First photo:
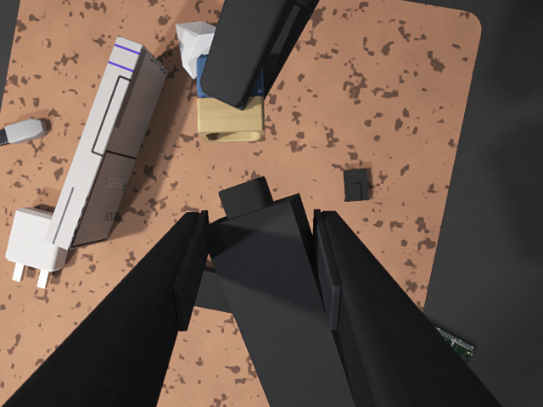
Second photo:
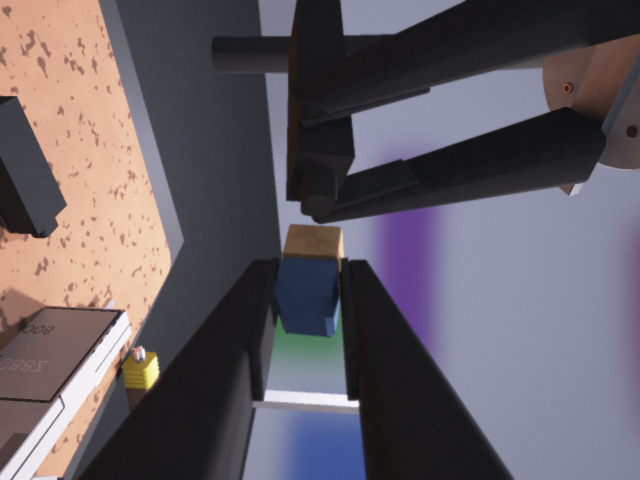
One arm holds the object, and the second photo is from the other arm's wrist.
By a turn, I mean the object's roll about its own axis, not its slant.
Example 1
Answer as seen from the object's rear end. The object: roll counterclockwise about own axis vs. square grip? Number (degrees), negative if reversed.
+15
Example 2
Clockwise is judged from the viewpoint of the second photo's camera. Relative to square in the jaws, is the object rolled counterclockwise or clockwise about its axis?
Clockwise
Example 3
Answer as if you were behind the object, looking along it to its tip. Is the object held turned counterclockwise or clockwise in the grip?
Counterclockwise
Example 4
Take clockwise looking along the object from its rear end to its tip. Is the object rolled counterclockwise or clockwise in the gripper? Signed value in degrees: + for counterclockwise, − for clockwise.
+15
